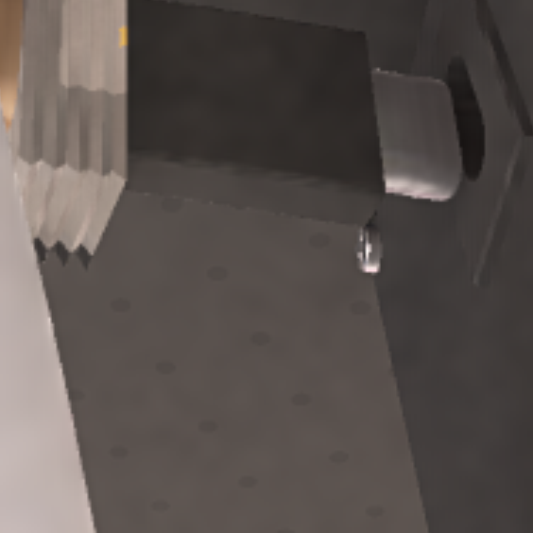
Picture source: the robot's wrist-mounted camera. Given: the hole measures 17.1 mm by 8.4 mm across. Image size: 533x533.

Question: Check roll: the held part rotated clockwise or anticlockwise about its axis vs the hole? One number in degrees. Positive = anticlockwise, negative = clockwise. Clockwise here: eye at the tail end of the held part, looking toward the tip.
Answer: -13
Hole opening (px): (464, 115)
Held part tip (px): (445, 139)
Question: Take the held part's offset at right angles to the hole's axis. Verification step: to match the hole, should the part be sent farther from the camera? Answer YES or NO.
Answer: NO
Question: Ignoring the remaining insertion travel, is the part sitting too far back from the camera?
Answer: Yes.
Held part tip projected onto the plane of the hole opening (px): (458, 140)
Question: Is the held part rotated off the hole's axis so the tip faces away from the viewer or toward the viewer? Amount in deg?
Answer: 6° away
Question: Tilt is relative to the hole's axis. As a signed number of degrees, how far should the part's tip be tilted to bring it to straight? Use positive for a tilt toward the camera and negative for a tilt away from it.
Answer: +6°
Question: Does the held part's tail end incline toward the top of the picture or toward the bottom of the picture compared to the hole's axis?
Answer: Up
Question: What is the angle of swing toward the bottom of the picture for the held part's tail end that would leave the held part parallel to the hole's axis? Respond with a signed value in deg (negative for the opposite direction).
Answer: 6
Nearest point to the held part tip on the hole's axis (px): (451, 115)
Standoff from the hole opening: 1.4 mm
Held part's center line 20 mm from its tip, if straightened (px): (262, 129)
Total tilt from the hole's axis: 9°
